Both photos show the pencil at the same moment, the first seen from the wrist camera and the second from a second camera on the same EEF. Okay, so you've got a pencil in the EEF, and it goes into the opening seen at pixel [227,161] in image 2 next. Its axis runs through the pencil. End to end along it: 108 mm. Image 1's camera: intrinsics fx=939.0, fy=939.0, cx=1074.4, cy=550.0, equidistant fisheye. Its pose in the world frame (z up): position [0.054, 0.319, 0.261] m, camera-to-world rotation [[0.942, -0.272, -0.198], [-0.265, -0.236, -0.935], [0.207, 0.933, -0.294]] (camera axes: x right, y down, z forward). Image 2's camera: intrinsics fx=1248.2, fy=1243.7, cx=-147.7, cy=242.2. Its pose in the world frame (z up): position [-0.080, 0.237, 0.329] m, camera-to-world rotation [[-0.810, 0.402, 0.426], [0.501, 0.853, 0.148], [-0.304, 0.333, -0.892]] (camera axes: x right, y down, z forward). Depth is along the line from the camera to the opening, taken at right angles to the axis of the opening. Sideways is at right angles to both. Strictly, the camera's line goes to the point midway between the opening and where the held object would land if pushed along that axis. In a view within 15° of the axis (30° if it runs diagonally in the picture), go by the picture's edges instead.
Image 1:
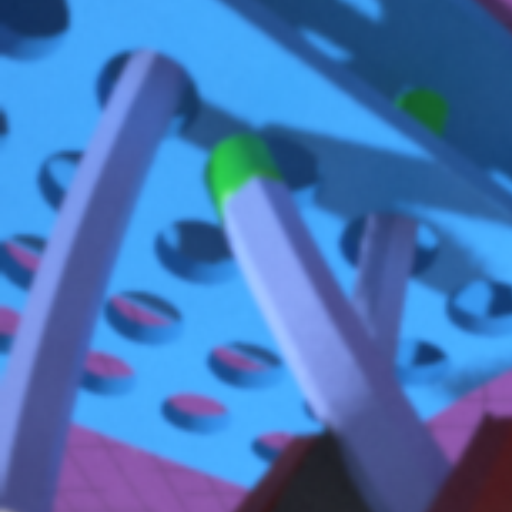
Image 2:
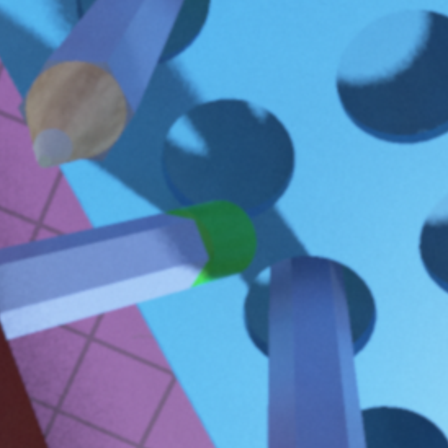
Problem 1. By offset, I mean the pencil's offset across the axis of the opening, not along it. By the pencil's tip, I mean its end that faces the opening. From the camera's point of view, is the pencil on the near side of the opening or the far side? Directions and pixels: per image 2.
The far side.
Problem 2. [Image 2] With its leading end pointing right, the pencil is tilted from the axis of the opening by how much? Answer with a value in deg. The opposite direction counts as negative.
35
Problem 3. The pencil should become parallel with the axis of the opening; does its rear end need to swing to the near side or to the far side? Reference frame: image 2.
Far side
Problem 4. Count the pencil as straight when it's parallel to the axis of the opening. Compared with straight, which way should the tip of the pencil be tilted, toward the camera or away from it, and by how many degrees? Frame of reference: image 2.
Toward the camera, 4°
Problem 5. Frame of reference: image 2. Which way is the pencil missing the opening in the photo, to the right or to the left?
It's missing it to the right.
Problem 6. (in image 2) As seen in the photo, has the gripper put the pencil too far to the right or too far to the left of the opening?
It has put it too far to the right.
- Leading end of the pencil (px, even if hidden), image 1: [233, 162]
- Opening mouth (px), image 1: [272, 176]
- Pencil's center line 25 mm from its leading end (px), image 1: [288, 275]
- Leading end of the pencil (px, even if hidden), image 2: [227, 237]
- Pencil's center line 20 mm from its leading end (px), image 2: [126, 262]
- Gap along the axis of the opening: 5 mm
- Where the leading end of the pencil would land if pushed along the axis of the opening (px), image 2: [229, 225]
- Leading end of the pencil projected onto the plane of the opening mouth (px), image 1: [243, 136]
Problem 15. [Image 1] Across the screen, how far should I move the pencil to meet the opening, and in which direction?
6 mm to the right
